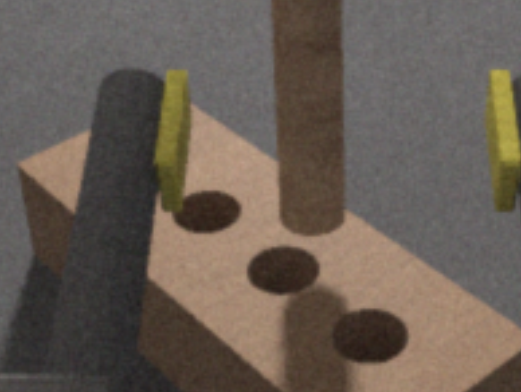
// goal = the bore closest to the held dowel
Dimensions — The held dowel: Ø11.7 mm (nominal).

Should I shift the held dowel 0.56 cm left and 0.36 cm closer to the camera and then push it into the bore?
Not yet. Tilt the held dowel's upper end 7.1° closer to the camera, pivoting on its bottom. Then make that move, and push it straight in.

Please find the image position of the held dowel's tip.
(312, 220)

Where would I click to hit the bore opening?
(283, 269)

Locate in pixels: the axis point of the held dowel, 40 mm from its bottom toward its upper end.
(307, 13)

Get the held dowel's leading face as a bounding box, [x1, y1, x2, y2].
[283, 205, 341, 236]

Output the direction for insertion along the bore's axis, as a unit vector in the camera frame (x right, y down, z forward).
[0.02, 0.84, 0.54]

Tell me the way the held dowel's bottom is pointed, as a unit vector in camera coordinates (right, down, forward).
[0.01, 0.90, 0.43]

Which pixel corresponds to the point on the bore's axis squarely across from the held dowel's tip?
(281, 235)

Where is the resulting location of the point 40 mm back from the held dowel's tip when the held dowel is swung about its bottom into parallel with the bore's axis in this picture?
(305, 26)

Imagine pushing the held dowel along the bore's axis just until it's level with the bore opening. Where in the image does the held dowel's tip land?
(313, 254)
